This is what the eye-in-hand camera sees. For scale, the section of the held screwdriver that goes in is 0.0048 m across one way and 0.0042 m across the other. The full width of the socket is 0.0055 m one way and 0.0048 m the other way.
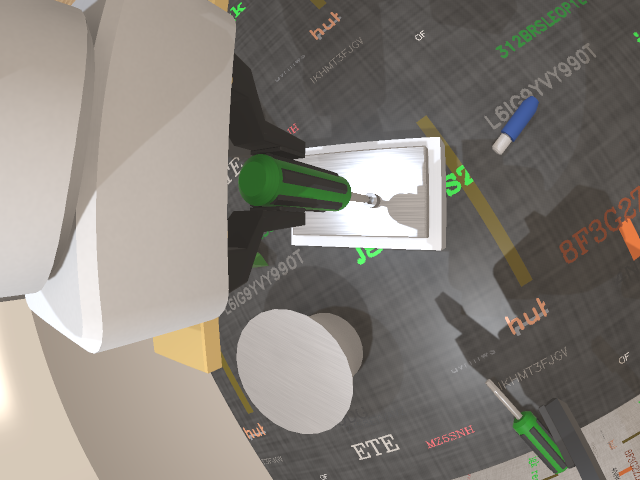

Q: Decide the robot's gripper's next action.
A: It's lined up and straight, so guide it straight in.

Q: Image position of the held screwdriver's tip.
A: [366, 199]

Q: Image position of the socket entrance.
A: [369, 200]

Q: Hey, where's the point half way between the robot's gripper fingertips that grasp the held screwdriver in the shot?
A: [290, 183]

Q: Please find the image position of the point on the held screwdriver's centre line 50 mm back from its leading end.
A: [329, 192]

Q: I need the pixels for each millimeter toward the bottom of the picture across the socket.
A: 1.6

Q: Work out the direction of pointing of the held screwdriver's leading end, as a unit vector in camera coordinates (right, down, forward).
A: [0.47, -0.04, 0.88]

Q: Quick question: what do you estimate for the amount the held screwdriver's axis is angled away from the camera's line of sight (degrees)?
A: 20.5°

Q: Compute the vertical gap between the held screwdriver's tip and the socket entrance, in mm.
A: 7 mm

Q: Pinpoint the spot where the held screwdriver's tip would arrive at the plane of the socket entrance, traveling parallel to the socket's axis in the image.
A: [369, 200]
